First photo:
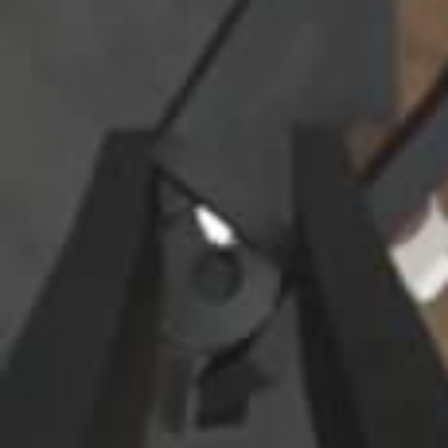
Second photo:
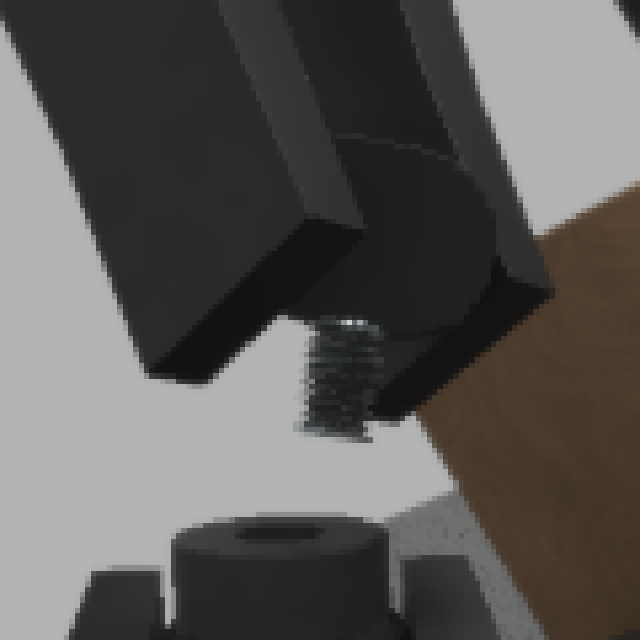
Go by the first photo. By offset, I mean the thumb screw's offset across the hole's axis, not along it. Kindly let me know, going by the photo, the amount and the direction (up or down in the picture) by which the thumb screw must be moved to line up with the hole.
Down, 8 mm
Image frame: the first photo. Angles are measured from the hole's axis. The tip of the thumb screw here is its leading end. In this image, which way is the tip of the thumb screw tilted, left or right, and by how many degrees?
Right, 14 degrees
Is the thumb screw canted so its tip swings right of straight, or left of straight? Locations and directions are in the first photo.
Right
